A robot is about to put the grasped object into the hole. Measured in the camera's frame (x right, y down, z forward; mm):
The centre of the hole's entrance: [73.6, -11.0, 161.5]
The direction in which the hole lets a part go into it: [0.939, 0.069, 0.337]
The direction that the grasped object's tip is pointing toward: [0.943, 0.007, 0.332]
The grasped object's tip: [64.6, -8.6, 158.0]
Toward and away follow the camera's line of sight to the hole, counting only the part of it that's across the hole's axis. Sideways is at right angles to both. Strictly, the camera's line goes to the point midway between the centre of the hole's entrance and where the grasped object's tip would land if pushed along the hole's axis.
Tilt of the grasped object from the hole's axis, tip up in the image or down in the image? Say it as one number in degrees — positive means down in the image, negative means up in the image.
-4

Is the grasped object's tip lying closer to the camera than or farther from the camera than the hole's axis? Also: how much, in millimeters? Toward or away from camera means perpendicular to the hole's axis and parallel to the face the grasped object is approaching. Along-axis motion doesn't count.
0.6 mm closer

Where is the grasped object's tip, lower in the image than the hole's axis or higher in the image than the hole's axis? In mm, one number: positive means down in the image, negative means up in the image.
+3.0
